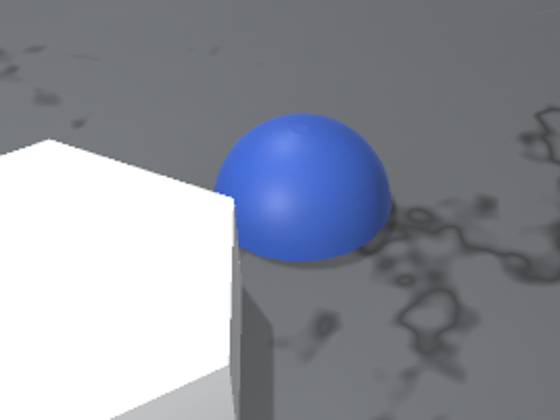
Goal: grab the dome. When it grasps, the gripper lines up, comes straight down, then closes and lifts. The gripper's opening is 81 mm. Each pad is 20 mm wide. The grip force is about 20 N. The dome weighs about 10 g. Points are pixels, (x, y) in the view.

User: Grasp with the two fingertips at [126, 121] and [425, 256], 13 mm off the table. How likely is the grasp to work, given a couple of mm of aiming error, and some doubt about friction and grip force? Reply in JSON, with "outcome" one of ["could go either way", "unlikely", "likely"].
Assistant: {"outcome": "unlikely"}
